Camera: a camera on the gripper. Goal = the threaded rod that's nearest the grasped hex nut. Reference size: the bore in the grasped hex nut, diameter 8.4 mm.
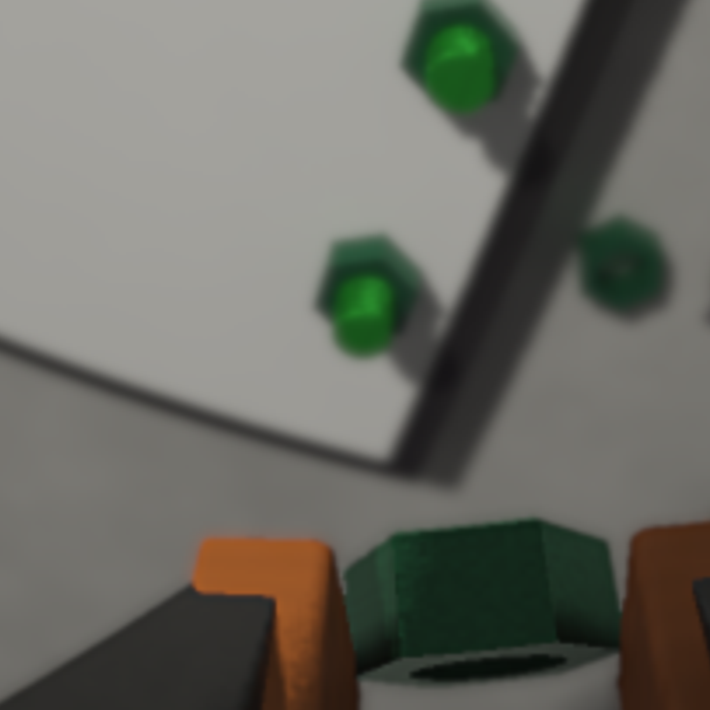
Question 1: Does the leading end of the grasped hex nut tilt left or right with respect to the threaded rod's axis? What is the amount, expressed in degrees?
4° left

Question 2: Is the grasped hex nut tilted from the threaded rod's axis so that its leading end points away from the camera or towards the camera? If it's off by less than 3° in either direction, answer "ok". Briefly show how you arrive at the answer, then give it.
If it were straight, the grasped hex nut would be seen about 48° from end-on
It's seen about 75° from end-on
Its tail end leans 75 - 48 = 27° away from the camera, so its leading end points towards the camera
Answer: Towards

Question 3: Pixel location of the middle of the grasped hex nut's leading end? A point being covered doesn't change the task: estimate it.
(475, 553)

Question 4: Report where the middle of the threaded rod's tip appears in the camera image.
(460, 84)

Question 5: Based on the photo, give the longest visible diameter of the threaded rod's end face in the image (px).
69

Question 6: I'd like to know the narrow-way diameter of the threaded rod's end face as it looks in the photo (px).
63

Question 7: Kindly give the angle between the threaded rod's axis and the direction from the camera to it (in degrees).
23

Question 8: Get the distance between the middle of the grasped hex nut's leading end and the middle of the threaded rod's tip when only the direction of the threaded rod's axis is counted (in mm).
67.7

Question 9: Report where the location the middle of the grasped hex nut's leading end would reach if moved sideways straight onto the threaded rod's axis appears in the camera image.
(476, 553)

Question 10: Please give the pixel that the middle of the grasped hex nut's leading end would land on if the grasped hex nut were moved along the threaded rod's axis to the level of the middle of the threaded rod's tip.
(459, 83)
